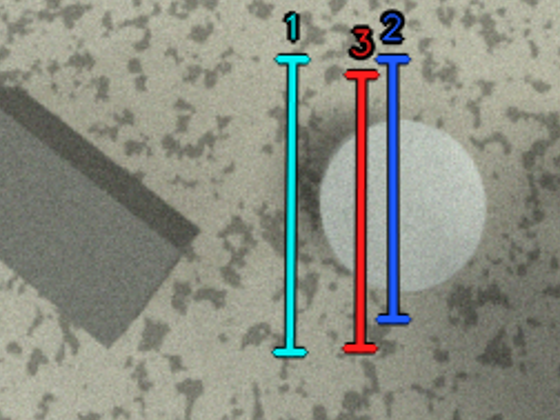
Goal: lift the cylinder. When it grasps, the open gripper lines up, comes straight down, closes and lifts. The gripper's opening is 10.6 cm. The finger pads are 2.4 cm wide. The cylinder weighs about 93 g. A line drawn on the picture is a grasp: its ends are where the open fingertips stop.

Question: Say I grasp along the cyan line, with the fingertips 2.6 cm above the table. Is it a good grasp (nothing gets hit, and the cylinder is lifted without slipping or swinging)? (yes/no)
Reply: no
